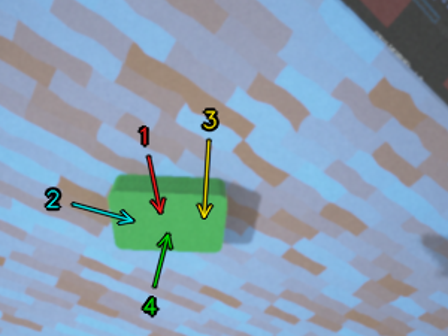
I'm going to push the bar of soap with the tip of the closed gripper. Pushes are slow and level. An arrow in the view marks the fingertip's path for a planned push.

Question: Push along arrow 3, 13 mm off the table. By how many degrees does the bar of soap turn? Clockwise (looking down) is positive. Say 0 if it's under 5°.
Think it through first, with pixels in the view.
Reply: The push goes from [208, 140] to [204, 217].
In the view, it goes mostly down.
The center of mass is at [169, 214].
The push's line passes right of the center of mass.
Pushing down, right of the center of mass, turns it clockwise.
Answer: 28
